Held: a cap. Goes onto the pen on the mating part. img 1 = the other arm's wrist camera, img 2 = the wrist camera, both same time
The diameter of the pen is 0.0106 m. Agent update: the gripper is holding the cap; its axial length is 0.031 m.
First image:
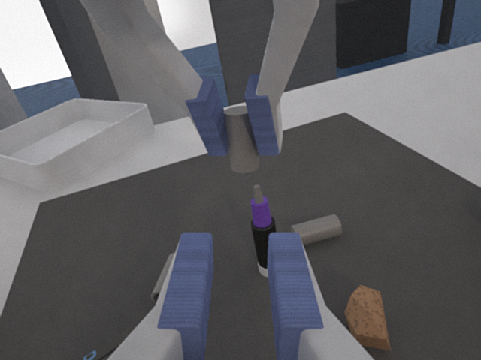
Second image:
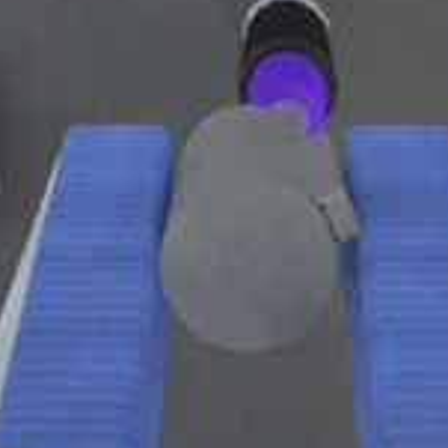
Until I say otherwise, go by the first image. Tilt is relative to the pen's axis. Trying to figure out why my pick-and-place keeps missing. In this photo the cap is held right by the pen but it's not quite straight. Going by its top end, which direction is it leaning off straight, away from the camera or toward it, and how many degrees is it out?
Away from the camera, 4°

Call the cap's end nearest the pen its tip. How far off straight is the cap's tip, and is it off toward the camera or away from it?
4°, toward the camera

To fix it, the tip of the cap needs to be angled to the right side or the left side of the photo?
It needs to be angled to the right side.

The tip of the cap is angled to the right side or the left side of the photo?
It is angled to the left side.

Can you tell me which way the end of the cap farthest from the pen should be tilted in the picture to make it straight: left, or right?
Left

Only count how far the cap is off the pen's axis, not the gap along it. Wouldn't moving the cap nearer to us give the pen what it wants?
Yes

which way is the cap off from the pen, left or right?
left

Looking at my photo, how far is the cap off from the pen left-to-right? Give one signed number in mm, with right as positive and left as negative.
-4 mm

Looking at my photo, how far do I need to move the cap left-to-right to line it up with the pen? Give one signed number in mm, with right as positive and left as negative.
+4 mm
